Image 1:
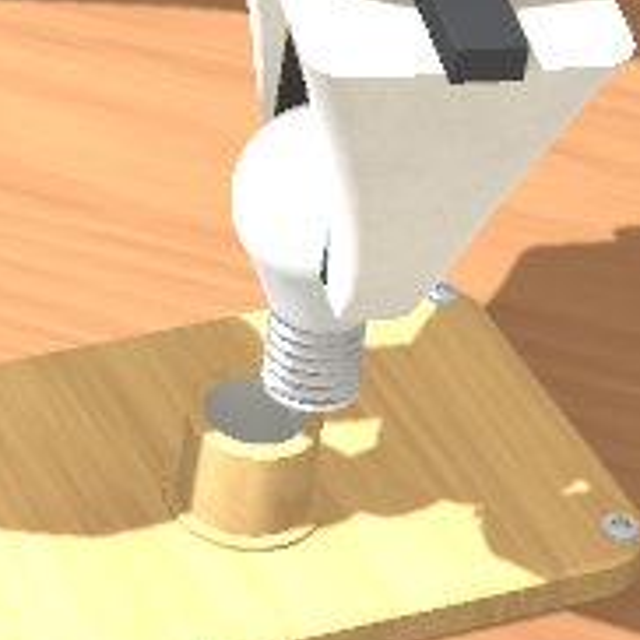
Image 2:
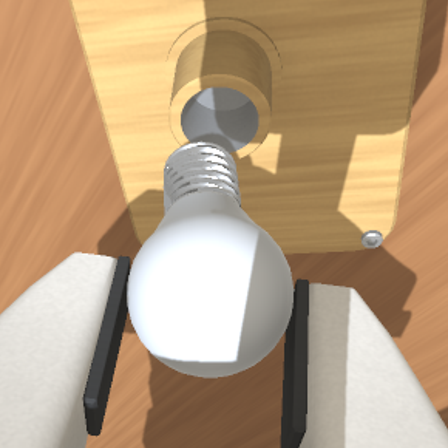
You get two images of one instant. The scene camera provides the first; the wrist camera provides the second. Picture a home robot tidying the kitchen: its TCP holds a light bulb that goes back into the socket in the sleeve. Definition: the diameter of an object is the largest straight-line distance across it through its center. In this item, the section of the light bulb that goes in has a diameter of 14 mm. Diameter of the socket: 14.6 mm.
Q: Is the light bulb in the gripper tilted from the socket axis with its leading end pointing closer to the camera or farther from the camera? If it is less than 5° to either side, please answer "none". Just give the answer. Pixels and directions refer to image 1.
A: closer
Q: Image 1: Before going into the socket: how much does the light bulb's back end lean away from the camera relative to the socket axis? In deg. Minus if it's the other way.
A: 7
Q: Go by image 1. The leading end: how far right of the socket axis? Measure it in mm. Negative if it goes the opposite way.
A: 7
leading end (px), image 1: (309, 386)
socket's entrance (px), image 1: (255, 410)
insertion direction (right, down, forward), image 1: [-0.04, 0.84, 0.54]
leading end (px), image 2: (199, 169)
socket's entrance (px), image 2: (219, 121)
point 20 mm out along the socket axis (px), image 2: (214, 194)
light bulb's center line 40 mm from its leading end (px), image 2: (213, 343)
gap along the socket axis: 6 mm
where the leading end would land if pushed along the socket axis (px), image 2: (201, 148)
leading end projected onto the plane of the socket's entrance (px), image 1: (304, 421)
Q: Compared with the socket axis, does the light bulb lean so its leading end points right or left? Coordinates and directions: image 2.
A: left
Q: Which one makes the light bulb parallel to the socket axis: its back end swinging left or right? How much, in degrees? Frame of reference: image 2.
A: left, 7°
